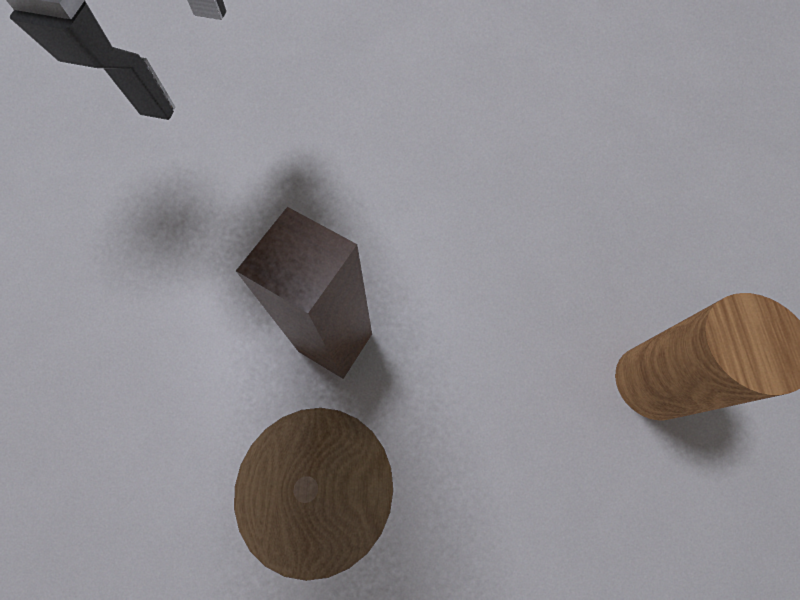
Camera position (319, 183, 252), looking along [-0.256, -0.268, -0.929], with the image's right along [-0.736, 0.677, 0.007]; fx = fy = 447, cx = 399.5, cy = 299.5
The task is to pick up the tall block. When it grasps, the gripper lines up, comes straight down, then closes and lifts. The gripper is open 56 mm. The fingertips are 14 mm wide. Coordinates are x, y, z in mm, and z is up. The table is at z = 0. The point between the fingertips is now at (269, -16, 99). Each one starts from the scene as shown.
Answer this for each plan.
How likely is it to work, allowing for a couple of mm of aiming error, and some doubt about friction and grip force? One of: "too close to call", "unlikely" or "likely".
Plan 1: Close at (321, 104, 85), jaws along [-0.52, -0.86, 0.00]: unlikely
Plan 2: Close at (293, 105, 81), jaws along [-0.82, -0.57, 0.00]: likely
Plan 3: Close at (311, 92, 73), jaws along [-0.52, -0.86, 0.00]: unlikely
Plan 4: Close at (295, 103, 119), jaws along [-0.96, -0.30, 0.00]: unlikely
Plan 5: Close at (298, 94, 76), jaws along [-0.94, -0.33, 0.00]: likely
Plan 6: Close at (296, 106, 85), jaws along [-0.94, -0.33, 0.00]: likely
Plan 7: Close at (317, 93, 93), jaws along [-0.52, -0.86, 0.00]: unlikely
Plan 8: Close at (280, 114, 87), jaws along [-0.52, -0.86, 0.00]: unlikely
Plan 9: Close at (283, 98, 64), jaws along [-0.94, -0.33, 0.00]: too close to call
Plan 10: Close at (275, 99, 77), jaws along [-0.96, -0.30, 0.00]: unlikely
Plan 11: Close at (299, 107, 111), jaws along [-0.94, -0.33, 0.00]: unlikely
